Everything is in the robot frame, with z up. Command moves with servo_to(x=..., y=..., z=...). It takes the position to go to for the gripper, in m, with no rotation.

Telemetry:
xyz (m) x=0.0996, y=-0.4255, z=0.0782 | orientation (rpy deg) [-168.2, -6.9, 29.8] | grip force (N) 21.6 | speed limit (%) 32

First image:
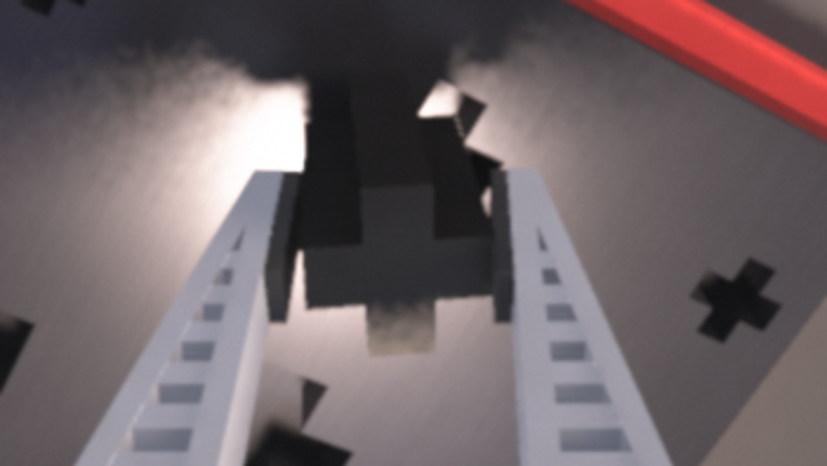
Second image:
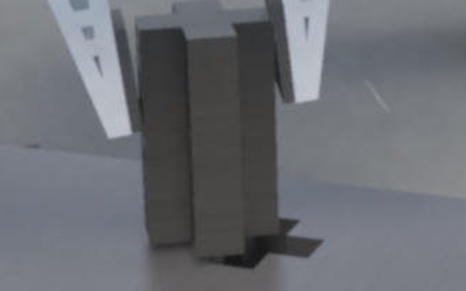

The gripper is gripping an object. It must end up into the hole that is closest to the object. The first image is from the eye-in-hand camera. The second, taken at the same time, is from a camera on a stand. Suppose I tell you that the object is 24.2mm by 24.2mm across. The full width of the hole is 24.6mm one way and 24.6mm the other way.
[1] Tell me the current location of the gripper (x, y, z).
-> x=0.0996, y=-0.4255, z=0.0782

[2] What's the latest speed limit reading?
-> 32%
